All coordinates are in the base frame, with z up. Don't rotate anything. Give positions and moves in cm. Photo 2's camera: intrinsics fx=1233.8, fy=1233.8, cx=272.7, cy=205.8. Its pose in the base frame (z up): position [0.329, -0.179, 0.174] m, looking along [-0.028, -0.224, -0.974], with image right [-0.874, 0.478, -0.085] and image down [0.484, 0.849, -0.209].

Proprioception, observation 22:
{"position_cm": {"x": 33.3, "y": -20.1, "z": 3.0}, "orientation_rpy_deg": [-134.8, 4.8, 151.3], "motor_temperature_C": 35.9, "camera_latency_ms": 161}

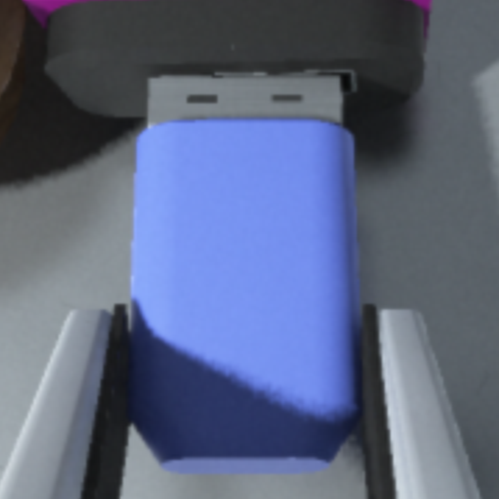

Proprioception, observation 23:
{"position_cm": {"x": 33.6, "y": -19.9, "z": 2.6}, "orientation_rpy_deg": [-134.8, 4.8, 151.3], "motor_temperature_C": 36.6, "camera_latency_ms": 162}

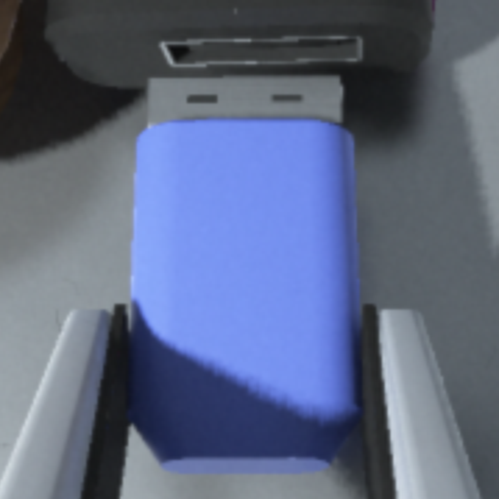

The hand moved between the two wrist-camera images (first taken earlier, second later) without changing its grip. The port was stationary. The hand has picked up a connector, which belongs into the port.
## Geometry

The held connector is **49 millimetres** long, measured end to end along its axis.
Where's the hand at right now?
{"x": 33.6, "y": -19.9, "z": 2.6}

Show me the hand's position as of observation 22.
{"x": 33.3, "y": -20.1, "z": 3.0}

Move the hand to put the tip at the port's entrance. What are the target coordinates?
{"x": 33.2, "y": -20.2, "z": 2.7}
